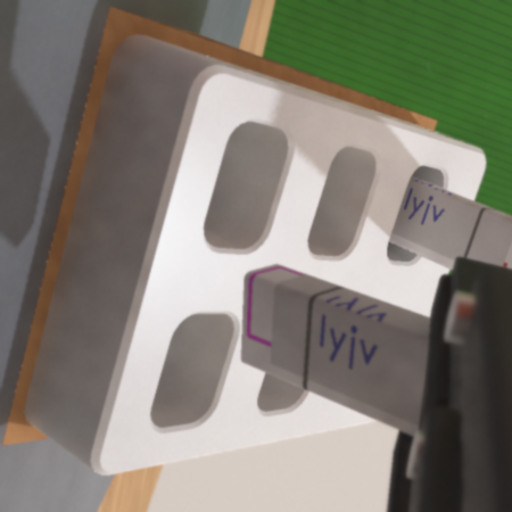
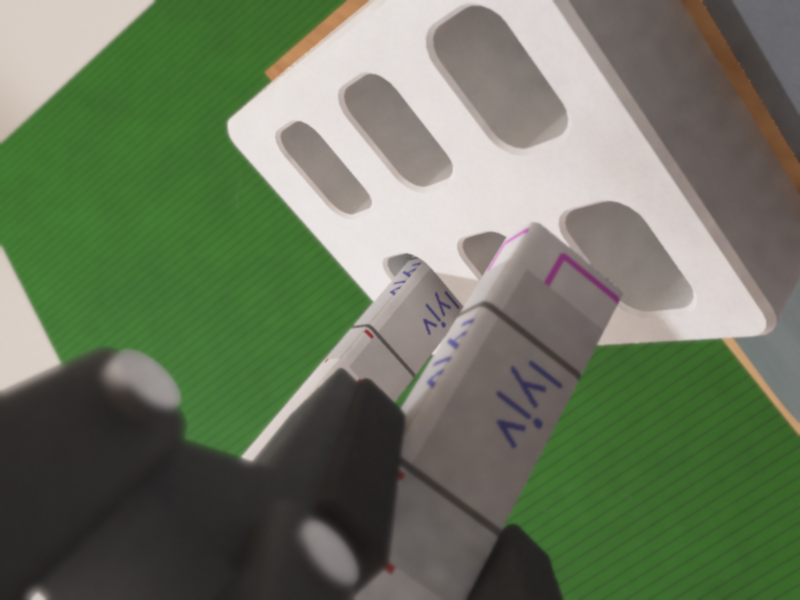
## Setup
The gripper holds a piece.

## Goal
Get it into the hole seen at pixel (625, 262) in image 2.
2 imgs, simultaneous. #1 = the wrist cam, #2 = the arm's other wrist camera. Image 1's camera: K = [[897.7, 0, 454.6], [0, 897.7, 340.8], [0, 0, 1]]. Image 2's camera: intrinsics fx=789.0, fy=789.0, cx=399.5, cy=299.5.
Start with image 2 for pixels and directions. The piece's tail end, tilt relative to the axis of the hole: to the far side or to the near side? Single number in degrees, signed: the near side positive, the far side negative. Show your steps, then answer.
Leading end at (564, 264)
30 mm back along its center line: (459, 449)
If it were straight, that would be at (442, 432)
The difference has a component of 4.6 px to the far side
At about 2.89 px/mm, that's 4.6 / 2.89 = 1.6 mm
Its tail end leans asin(1.6 / 30) = 3° that way, so its leading end points to the near side
Answer: -3

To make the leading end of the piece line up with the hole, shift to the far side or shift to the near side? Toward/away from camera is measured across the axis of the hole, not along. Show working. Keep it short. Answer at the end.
Image 2: leading end at (564, 264), hole at (625, 262)
Image 1: leading end at (258, 312), hole at (250, 189)
Let g be the gap along the axis, d the offset away from image 2's camera, and s the offset to the right in image 2
s ≈ -7.3 mm
In image 2 it looks 4.5 mm out along the axis: 0.79 g + 0.61 d + 0.02 s = 4.5
In image 1 it looks 17.9 mm across the axis (down is positive): -0.68 d - 0.74 s = 17.9
Solving: g = 20.1 mm, d = -18.4 mm
Answer: Far side

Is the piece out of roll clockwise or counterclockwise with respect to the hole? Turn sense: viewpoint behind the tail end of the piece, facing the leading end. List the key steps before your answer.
Across its leading end, its midline runs from (522, 229) to (606, 297)
Matched to the hole, that would run from (529, 226) to (597, 300)
So it's rolled about 13° counterclockwise
Answer: Counterclockwise

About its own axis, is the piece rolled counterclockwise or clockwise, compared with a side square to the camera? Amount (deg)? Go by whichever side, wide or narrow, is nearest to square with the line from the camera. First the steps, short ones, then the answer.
Across its leading end, its midline runs from (522, 229) to (606, 297)
Square to the camera, that would run from (515, 237) to (615, 291)
So it's rolled about 20° clockwise
Answer: 20° clockwise

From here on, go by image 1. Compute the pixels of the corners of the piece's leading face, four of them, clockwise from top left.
(243, 273), (277, 264), (272, 348), (240, 361)

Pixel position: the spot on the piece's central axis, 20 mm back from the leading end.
(353, 349)

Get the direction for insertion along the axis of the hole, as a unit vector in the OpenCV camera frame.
[-0.81, -0.40, 0.44]

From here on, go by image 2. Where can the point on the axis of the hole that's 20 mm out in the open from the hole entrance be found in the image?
(567, 349)

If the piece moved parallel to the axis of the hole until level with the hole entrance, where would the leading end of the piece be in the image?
(630, 172)

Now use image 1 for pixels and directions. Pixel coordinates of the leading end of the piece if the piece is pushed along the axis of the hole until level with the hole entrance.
(177, 268)

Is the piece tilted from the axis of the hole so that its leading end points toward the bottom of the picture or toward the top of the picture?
Down
